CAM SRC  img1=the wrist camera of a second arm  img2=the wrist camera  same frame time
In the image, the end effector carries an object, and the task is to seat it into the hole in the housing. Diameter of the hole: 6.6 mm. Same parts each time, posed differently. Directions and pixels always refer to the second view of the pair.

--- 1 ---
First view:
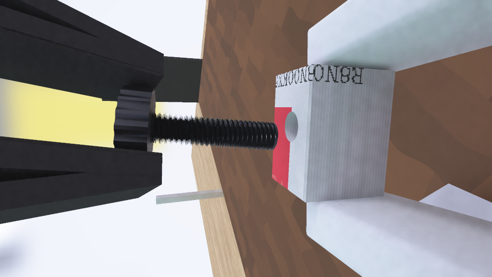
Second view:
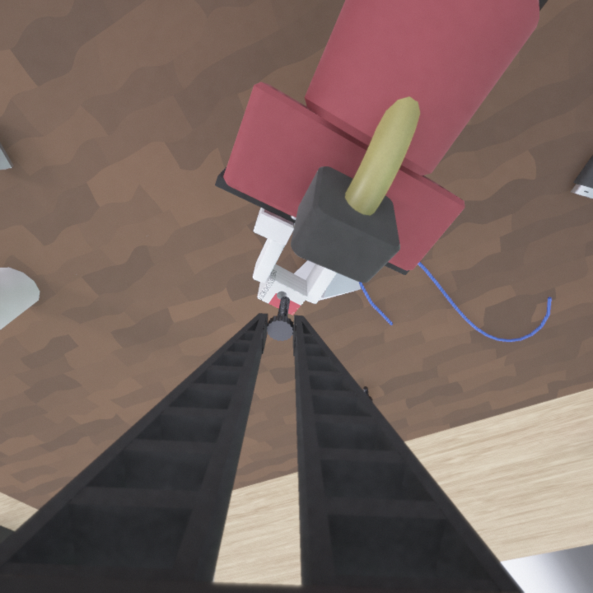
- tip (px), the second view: x=285, y=300

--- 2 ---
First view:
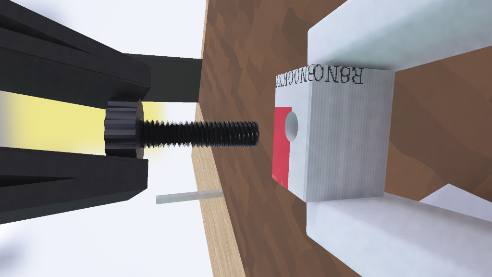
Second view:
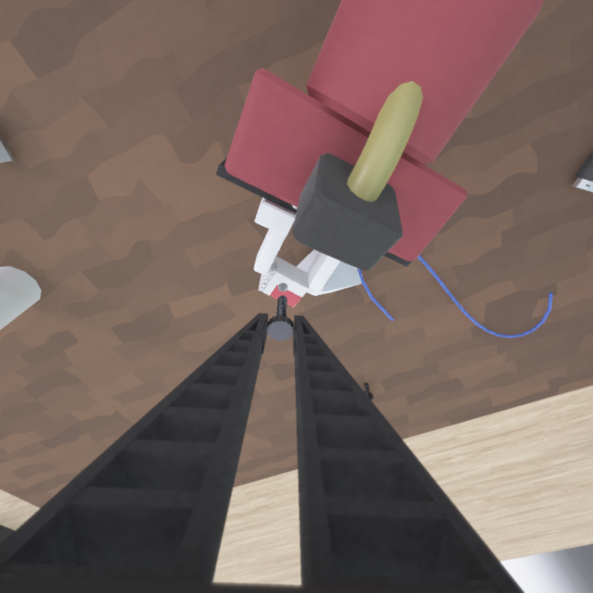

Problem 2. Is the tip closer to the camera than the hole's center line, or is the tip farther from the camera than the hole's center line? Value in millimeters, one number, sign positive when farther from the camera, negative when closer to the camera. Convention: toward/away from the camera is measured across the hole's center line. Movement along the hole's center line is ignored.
+4
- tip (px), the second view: x=282, y=299

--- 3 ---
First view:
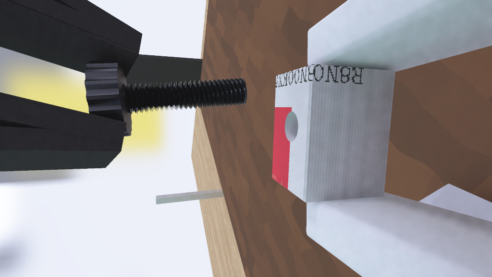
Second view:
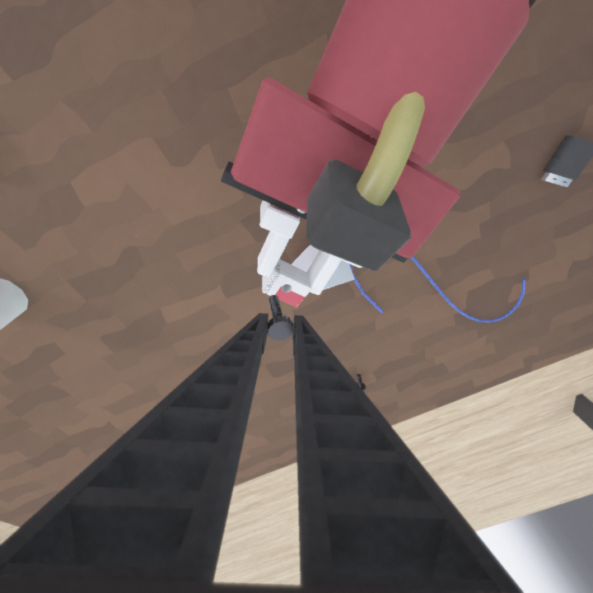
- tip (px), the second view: x=273, y=298
